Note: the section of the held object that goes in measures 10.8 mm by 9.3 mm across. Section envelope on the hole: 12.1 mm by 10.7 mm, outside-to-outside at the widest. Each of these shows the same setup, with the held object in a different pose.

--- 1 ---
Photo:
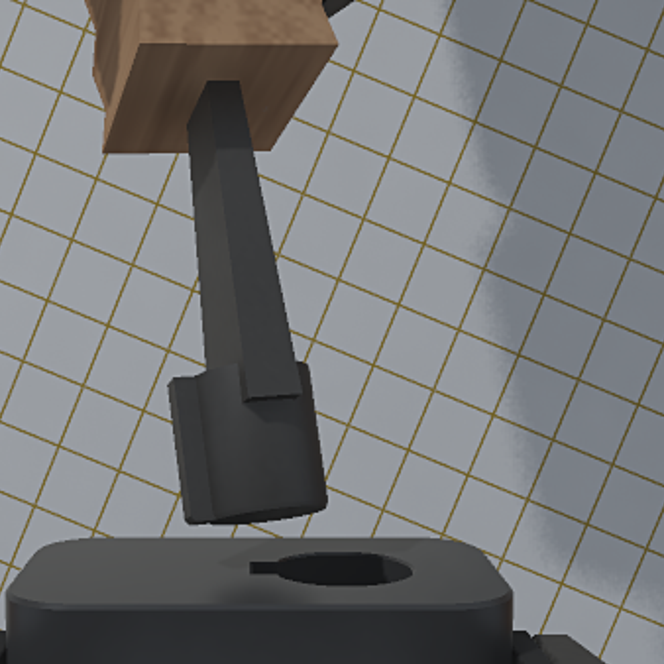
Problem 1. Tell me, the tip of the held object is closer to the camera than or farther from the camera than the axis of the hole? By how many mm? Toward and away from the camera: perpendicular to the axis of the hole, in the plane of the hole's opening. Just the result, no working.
0 mm
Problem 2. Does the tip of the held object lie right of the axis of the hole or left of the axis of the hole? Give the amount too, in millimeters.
left, 6 mm

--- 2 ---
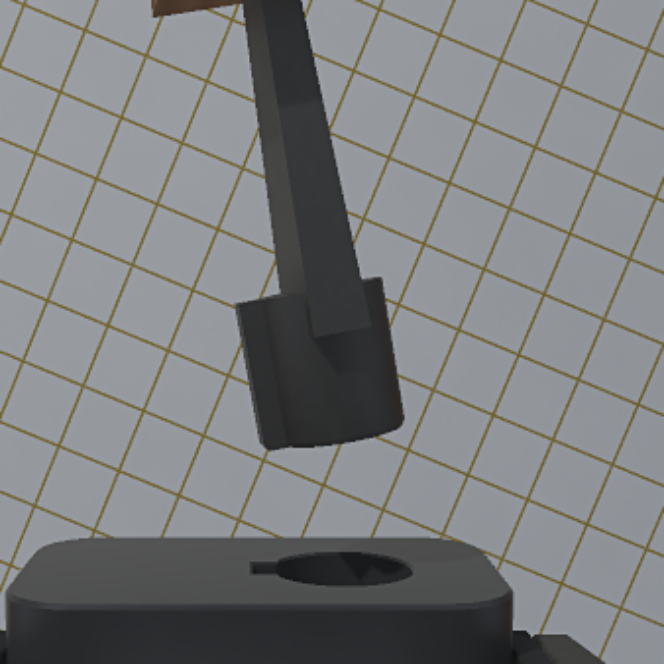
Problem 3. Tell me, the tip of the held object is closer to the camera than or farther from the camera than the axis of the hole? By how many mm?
0 mm
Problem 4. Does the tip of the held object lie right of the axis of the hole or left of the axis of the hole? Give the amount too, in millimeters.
0 mm

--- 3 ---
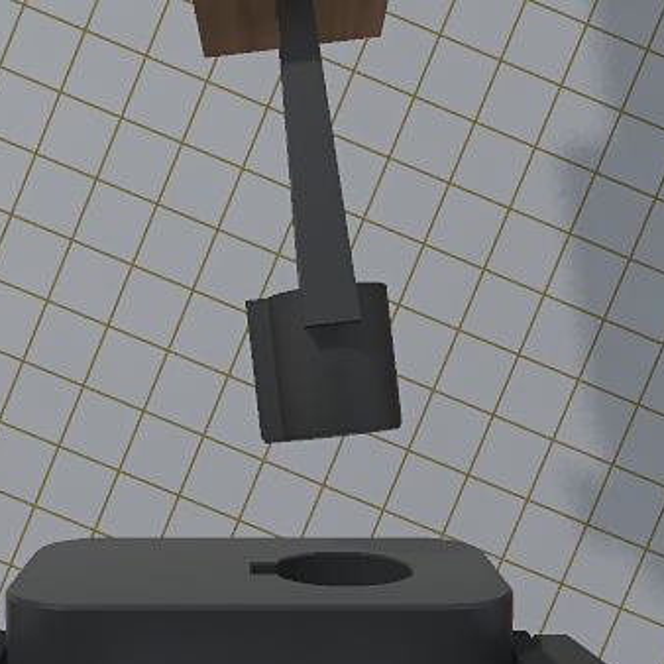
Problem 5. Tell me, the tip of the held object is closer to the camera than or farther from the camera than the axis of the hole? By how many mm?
farther, 2 mm
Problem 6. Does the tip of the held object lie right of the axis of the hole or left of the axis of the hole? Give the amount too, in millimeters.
0 mm

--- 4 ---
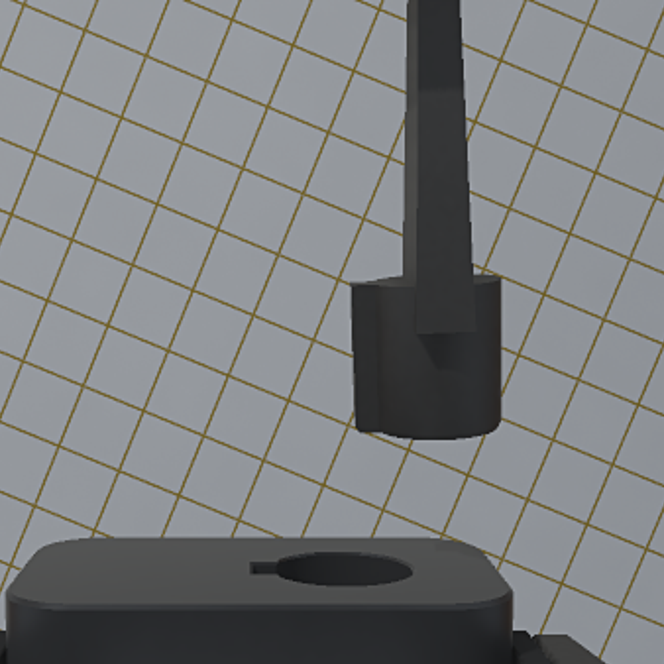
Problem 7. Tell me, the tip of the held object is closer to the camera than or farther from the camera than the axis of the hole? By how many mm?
farther, 1 mm
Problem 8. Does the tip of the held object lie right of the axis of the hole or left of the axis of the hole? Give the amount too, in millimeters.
right, 7 mm

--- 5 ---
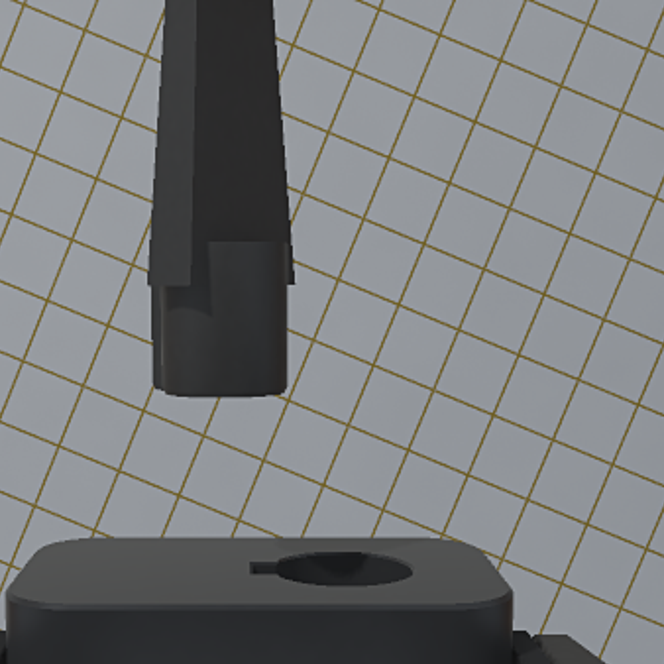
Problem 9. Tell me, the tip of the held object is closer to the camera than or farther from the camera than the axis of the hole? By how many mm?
0 mm
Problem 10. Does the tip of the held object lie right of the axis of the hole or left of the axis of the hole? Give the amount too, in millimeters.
left, 9 mm

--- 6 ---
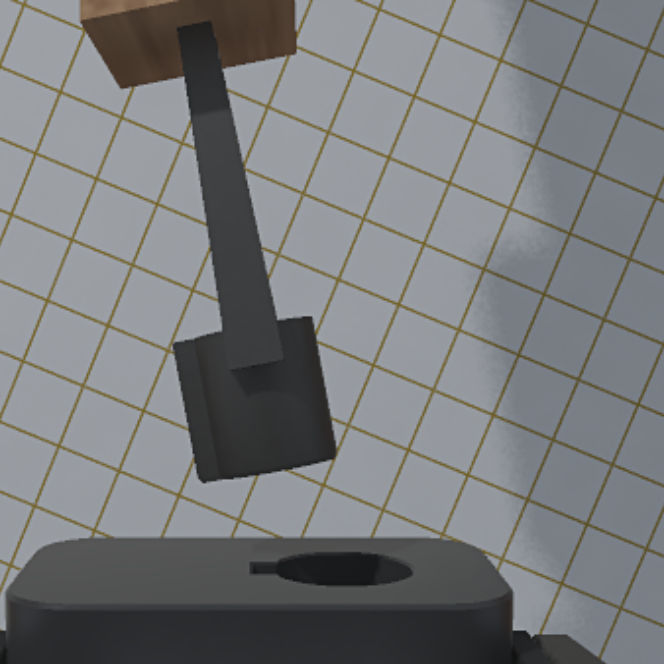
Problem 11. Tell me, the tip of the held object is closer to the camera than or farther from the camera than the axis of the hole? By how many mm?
farther, 2 mm
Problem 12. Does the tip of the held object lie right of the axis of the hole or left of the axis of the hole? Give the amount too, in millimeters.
left, 5 mm

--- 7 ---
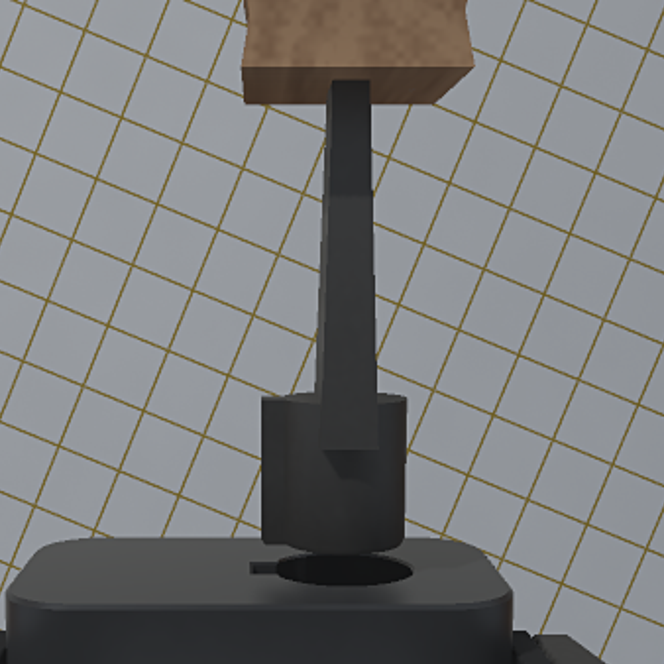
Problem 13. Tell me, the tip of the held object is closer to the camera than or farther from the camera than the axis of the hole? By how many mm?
0 mm
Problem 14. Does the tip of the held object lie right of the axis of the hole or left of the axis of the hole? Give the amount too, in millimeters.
0 mm

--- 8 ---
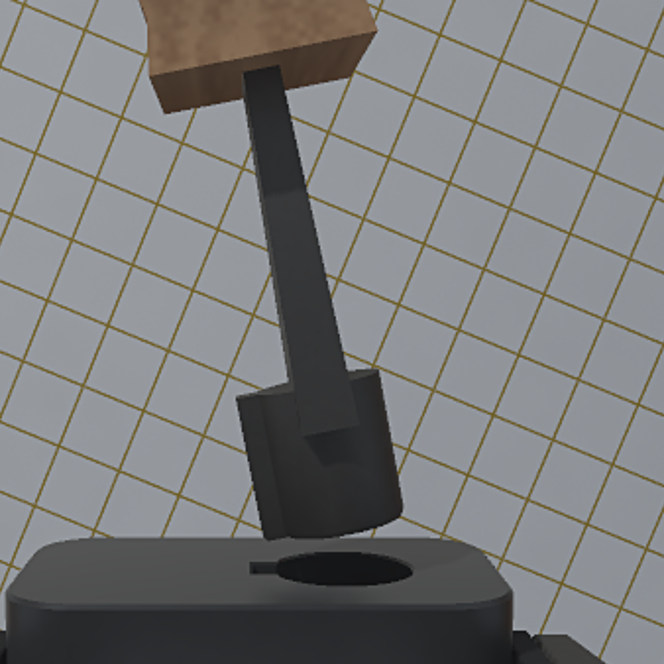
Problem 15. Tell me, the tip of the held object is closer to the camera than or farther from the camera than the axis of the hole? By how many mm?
0 mm
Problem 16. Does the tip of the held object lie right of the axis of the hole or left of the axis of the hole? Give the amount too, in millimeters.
0 mm
